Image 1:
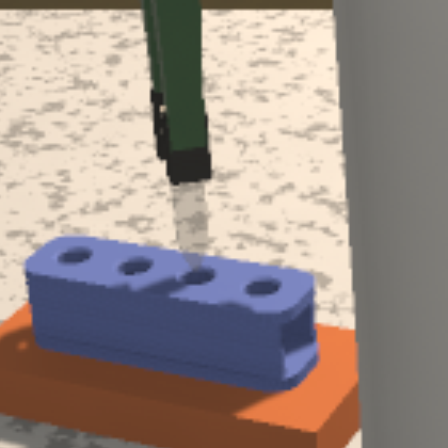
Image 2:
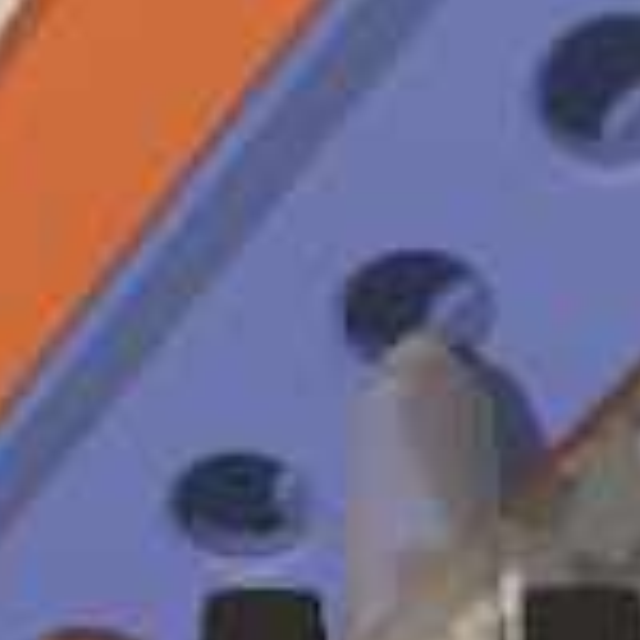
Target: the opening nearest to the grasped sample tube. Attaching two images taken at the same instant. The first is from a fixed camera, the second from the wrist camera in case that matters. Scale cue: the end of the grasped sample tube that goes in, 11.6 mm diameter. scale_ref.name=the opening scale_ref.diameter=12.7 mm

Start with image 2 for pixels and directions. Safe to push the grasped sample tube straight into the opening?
Yes. It's lined up and straight, so slide it straight in.
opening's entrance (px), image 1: (196, 275)
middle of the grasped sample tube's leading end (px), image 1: (195, 268)
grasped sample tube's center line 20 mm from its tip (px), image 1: (190, 218)
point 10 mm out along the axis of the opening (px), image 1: (193, 250)
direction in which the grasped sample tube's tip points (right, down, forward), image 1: [0.07, 0.82, 0.56]
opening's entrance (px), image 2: (417, 324)
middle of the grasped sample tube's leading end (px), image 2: (420, 343)
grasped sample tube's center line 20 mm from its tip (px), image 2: (422, 486)
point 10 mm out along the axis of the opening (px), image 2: (417, 391)
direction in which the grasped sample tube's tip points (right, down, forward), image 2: [-0.02, -0.68, 0.73]
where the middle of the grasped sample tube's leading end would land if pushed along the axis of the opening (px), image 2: (420, 325)
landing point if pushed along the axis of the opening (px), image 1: (196, 275)
